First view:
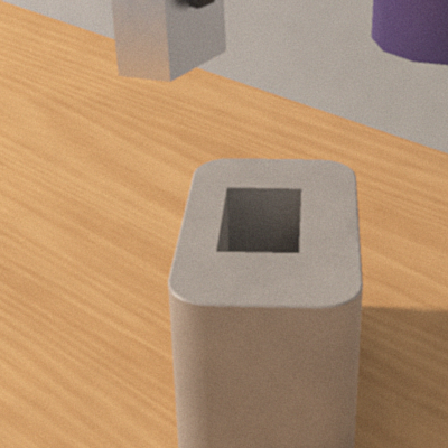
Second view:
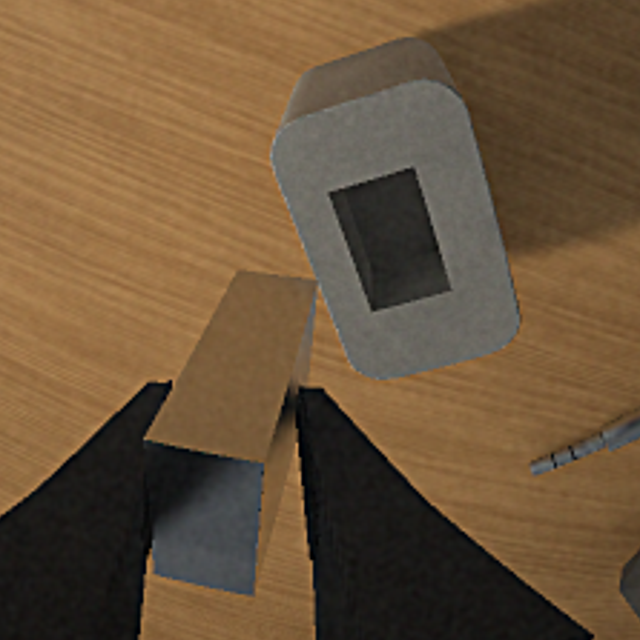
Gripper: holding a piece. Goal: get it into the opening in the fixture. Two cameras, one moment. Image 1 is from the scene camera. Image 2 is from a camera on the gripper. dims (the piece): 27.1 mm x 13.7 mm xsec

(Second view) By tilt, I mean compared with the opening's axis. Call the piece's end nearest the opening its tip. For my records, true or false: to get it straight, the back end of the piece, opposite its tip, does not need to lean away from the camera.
False

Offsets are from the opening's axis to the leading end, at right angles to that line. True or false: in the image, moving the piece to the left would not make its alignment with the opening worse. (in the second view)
False

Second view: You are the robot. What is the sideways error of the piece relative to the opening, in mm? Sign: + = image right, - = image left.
-21.7 mm

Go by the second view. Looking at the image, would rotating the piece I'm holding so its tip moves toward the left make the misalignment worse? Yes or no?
No

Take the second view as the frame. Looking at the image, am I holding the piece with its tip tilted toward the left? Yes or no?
No

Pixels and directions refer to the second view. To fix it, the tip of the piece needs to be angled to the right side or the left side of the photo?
It needs to be angled to the left side.

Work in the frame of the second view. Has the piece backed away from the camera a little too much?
Yes

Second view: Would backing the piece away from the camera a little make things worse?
Yes

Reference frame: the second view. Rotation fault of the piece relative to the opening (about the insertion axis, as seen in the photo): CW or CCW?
CW

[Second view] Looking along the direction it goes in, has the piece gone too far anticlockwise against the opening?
No
